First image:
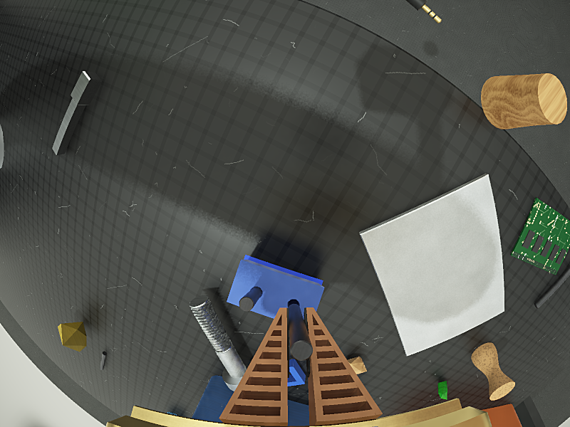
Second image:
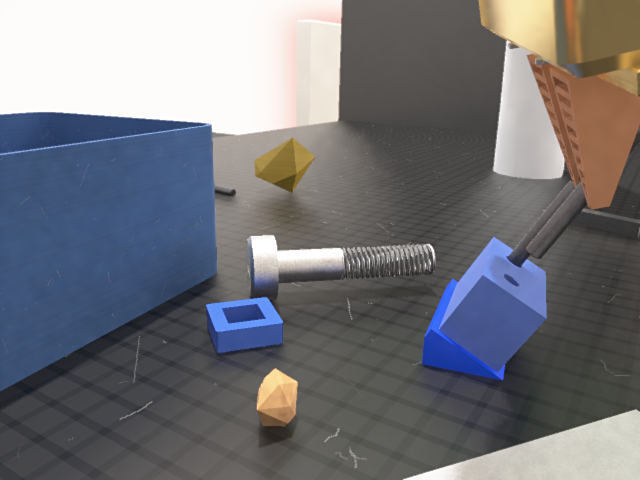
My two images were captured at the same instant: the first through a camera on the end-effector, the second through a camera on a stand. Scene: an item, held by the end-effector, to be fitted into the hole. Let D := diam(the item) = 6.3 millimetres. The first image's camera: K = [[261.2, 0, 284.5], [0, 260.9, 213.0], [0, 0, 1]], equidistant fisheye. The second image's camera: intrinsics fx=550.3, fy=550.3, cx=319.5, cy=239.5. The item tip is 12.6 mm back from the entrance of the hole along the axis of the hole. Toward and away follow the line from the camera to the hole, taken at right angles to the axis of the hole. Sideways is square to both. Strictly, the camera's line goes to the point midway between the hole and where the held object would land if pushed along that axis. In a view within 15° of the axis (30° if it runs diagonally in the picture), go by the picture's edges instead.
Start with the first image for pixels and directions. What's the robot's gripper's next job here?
It's lined up and straight, so push it straight in.
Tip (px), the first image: (294, 309)
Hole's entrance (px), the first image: (293, 305)
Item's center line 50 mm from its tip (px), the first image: (299, 338)
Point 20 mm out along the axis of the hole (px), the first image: (294, 312)
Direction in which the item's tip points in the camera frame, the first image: [0.00, 0.17, 0.98]
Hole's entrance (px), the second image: (511, 280)
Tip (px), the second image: (532, 254)
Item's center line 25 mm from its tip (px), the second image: (579, 198)
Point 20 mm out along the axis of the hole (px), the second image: (546, 238)
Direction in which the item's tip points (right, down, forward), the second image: [-0.47, 0.77, 0.43]
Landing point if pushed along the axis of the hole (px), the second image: (511, 279)
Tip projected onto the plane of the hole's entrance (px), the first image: (293, 305)
